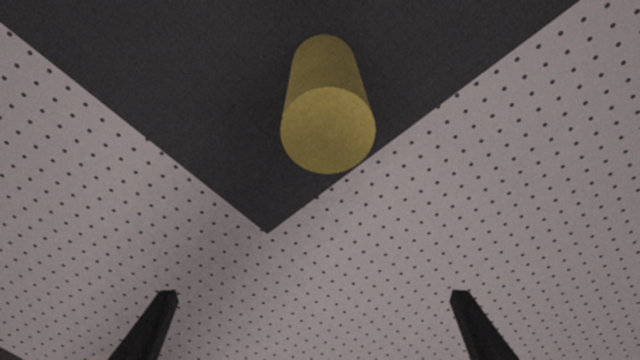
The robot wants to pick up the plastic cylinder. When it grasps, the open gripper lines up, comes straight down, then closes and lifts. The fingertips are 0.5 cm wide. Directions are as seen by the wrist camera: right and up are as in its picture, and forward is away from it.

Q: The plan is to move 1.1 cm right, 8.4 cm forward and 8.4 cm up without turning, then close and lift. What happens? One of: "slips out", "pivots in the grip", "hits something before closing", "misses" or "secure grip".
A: secure grip

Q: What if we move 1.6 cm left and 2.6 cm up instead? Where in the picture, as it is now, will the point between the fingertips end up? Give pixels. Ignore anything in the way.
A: (251, 194)

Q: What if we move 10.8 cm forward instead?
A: (317, 235)

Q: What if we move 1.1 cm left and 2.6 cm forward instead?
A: (280, 270)

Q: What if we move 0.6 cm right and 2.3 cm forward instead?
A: (335, 273)
